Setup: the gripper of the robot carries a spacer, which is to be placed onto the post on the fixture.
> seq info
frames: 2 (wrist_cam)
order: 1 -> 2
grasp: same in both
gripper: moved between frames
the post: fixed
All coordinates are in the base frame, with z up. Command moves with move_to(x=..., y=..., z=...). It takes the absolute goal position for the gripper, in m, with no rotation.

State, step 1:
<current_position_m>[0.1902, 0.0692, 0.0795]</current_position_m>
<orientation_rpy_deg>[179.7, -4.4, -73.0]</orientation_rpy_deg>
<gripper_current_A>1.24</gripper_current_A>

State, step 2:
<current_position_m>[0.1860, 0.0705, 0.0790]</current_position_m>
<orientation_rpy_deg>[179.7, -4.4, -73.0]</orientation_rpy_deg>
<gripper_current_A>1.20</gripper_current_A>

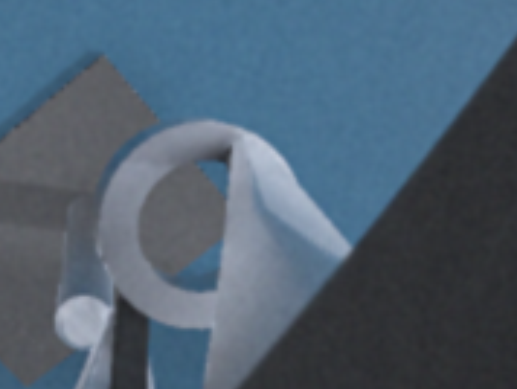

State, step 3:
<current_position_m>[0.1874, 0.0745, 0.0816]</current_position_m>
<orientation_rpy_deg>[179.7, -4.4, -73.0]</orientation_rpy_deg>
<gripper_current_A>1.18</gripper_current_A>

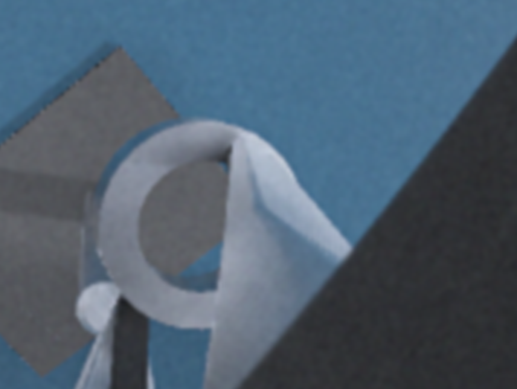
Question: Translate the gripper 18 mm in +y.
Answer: move_to(x=0.1874, y=0.0925, z=0.0816)
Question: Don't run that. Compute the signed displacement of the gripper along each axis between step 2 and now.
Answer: [0.0014, 0.0040, 0.0026]
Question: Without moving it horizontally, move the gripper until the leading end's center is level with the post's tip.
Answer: move_to(x=0.1874, y=0.0745, z=0.0719)
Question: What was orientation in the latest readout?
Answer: [179.7, -4.4, -73.0]
